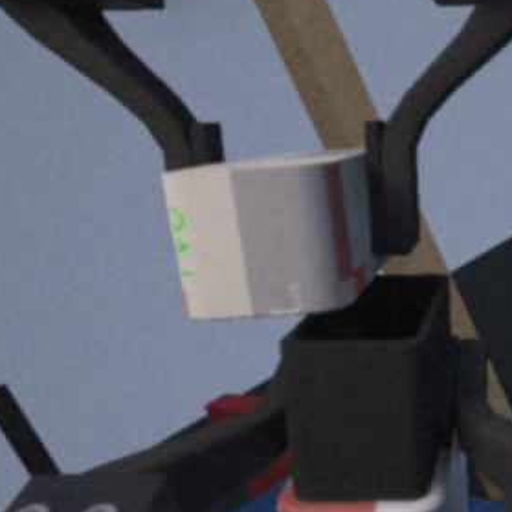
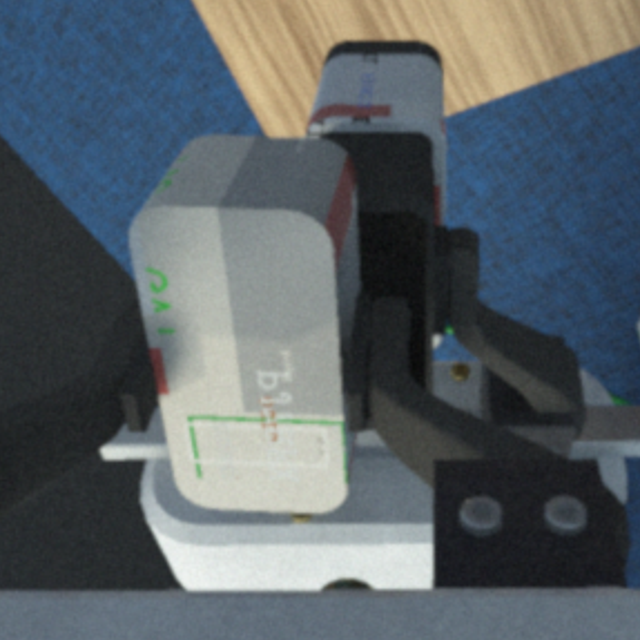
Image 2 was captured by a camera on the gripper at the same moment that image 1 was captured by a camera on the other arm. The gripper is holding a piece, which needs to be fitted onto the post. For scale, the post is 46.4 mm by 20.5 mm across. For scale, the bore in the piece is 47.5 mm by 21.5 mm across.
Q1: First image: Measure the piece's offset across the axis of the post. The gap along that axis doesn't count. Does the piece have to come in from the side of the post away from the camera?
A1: Yes
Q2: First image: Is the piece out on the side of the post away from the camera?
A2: Yes
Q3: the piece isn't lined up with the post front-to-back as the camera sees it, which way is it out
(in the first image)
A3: back, away from the camera
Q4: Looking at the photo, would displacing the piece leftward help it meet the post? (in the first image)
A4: No
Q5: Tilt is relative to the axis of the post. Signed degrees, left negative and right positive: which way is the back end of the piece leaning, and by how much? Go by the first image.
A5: -3.4°
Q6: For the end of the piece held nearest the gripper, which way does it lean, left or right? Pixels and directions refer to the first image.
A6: left
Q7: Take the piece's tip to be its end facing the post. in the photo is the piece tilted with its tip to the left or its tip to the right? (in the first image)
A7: right
